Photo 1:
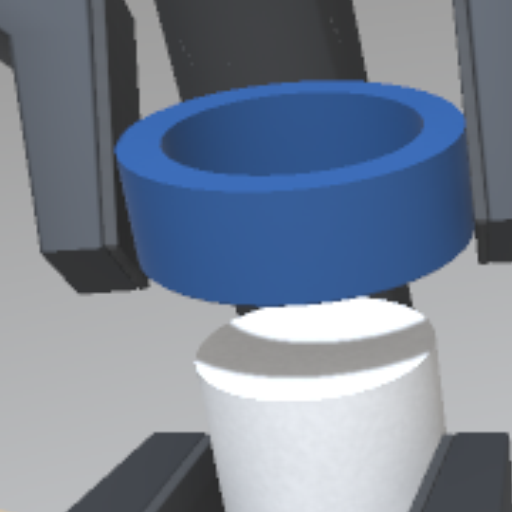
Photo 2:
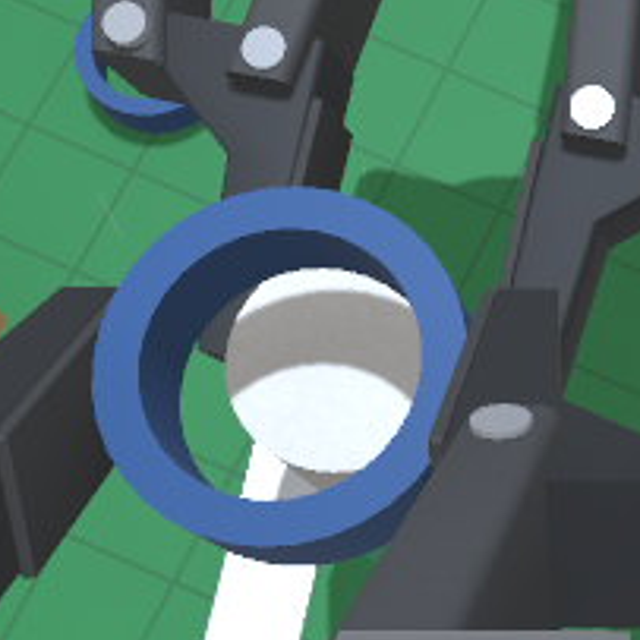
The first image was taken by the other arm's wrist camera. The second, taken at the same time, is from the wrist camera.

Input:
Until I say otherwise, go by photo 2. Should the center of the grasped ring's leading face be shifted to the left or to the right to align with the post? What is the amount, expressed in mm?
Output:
right, 0.3 mm

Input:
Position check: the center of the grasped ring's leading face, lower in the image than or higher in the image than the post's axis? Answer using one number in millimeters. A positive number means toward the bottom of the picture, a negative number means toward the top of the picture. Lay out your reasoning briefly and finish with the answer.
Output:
Leading end at (312, 393), post at (342, 357)
Gap along the axis ≈ 8.7 mm
Pushed straight on, it lands at (335, 416)
Its miss has a component of 58.6 px toward the bottom of the picture
Scale that way ≈ 10.06 px/mm
Offset = 58.6 / 10.06 = 5.8 mm
Final answer: +5.8

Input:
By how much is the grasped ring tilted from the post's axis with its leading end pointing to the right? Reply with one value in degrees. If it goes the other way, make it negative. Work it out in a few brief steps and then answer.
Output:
Leading end at (312, 393)
10 mm back along its center line: (282, 364)
If it were straight, that would be at (282, 364)
The difference has a component of 0.0 px to the right
At about 11.73 px/mm, that's 0.0 / 11.73 = 0.0 mm
Its rear end leans asin(0.0 / 10) = 0° that way
Final answer: 0
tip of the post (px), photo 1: (317, 345)
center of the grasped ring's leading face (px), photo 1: (310, 239)
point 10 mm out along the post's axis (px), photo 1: (302, 249)
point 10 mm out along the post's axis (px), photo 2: (316, 327)
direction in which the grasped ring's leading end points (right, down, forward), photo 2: [-0.01, 0.27, 0.96]
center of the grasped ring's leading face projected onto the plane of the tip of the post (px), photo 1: (322, 319)
